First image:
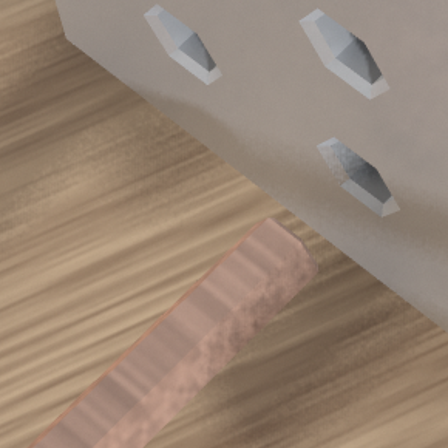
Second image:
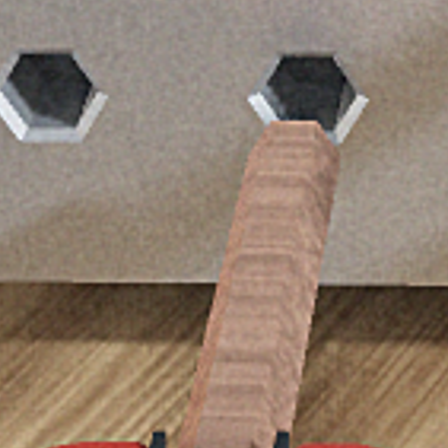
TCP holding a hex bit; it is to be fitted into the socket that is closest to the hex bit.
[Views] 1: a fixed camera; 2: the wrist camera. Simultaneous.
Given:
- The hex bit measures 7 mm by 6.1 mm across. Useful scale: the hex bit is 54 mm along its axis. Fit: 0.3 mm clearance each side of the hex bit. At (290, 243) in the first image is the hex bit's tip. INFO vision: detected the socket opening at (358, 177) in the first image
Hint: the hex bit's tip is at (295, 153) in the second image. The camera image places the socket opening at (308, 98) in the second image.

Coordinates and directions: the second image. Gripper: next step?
It's lined up and straight, so push it straight in.
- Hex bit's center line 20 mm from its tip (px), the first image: (119, 413)
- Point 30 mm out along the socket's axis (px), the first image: (104, 428)
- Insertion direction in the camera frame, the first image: [0.64, -0.66, 0.38]
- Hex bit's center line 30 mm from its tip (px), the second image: (246, 382)
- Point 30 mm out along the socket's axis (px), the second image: (262, 311)
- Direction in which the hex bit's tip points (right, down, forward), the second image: [-0.01, -0.41, 0.91]
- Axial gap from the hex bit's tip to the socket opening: 8.2 mm
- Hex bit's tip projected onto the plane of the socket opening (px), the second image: (306, 100)
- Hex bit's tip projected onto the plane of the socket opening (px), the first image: (357, 178)
